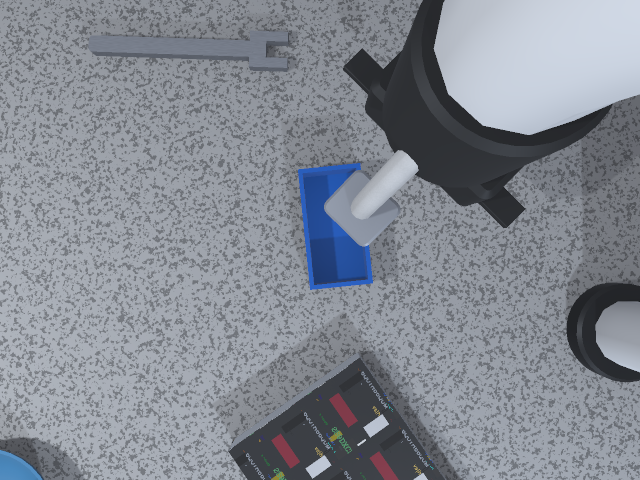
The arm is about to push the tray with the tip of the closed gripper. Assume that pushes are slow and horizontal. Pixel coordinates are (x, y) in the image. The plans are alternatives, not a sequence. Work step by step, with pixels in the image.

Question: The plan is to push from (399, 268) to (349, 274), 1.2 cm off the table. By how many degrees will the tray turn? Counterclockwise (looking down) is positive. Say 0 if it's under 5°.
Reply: Center of mass: (334, 227)
Looking along the push, its line passes 4.5 cm left of the center of mass.
Pushing on the left turns it clockwise.
Answer: -21

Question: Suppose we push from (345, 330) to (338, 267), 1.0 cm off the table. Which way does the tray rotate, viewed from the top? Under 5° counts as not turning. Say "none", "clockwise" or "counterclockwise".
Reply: Center of mass: (334, 227)
The line of the push goes through the center of mass.
That leaves almost no lever to turn it.
Answer: none

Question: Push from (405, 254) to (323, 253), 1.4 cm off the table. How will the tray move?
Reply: Center of mass: (334, 227)
Looking along the push, its line passes 2.5 cm left of the center of mass.
Pushing on the left turns it clockwise.
Answer: It slides, and turns clockwise by about 40° (seen from above).

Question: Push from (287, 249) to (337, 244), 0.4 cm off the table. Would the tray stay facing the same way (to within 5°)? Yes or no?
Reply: Center of mass: (334, 227)
Looking along the push, its line passes 1.6 cm right of the center of mass.
Pushing on the right turns it counterclockwise.
Answer: No

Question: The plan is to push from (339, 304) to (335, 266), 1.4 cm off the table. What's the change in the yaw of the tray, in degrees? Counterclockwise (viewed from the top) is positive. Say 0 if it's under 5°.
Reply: Center of mass: (334, 227)
Looking along the push, its line passes 0.3 cm left of the center of mass.
That leaves almost no lever to turn it.
Answer: 0
